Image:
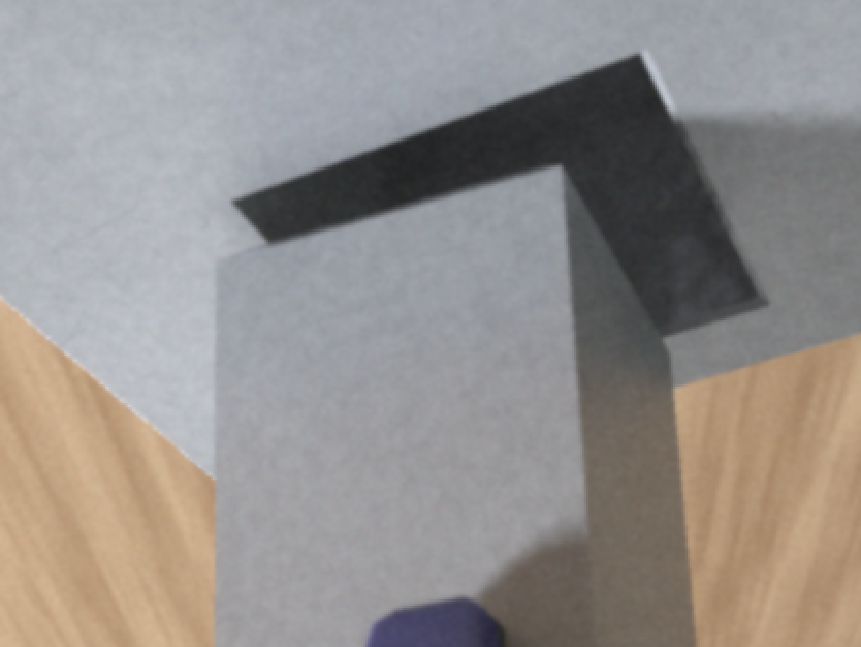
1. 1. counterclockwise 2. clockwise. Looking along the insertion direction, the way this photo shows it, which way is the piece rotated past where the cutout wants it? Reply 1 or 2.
2
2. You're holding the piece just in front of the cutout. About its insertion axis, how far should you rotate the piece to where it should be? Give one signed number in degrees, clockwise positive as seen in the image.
-2°
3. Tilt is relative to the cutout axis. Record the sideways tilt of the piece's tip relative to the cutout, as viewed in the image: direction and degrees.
Right, 2°
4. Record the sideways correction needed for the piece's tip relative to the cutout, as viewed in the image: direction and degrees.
Left, 2°
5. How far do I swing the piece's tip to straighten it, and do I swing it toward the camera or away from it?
3°, away from the camera
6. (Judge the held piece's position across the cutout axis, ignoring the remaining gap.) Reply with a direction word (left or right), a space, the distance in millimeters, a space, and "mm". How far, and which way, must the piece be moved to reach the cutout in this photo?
right 4 mm
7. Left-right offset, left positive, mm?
4 mm
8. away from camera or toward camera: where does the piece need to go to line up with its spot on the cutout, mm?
toward camera, 1 mm
